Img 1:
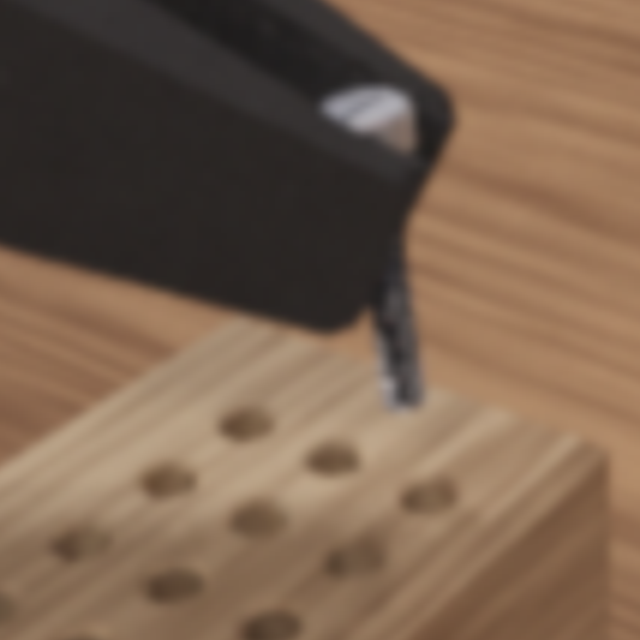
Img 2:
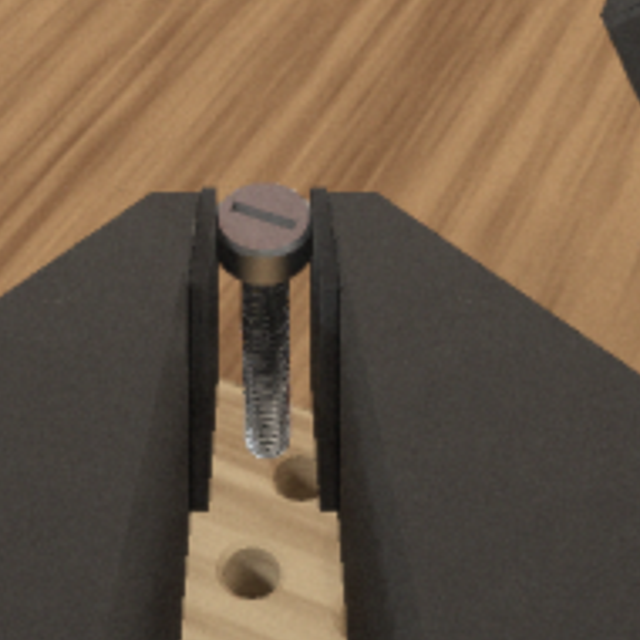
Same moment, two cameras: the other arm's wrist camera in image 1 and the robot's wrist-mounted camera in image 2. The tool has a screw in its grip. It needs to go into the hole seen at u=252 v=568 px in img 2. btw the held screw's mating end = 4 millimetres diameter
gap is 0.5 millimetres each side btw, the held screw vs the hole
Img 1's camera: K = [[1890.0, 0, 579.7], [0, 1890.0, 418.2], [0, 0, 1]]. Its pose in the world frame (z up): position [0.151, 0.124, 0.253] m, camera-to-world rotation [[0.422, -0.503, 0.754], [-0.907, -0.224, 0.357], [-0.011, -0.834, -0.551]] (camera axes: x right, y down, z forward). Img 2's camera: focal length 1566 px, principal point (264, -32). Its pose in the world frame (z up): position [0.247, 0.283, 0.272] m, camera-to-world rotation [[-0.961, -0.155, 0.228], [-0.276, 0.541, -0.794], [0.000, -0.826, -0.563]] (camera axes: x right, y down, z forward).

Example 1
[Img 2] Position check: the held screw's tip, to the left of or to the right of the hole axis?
right
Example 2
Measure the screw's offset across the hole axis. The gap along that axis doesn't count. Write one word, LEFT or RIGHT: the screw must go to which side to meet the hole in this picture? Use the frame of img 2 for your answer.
LEFT
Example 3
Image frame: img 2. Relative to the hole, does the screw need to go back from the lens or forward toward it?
Forward toward the lens, 7 mm.
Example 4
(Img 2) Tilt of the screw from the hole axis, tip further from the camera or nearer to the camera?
further
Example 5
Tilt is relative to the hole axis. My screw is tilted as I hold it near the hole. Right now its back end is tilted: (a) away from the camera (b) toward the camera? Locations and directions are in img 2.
b
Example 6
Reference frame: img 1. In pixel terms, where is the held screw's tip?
(404, 403)
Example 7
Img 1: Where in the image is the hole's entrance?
(335, 457)
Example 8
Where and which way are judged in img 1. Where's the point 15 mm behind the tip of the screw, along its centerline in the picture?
(383, 250)
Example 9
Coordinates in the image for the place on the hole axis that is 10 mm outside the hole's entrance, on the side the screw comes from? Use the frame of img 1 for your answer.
(326, 364)
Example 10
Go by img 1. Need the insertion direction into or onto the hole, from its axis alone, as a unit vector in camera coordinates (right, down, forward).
[0.01, 0.83, 0.55]
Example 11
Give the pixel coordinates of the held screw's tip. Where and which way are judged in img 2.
(267, 441)
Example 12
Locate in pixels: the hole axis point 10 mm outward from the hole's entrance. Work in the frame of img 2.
(251, 493)
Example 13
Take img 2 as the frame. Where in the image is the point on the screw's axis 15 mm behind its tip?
(265, 328)
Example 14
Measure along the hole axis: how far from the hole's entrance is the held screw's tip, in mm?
7 mm
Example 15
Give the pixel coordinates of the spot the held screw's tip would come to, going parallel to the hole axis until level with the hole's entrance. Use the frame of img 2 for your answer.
(267, 496)
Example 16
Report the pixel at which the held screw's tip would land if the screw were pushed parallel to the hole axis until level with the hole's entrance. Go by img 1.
(410, 472)
